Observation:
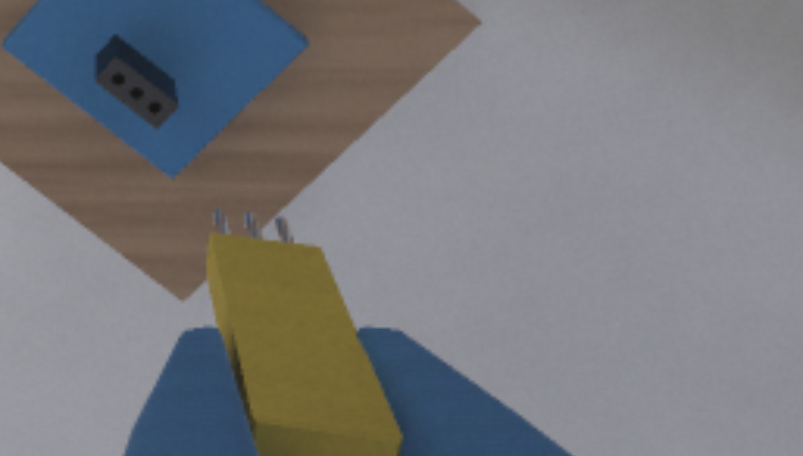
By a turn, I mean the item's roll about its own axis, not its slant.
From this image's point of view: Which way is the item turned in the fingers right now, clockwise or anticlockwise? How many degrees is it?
Clockwise, 5°
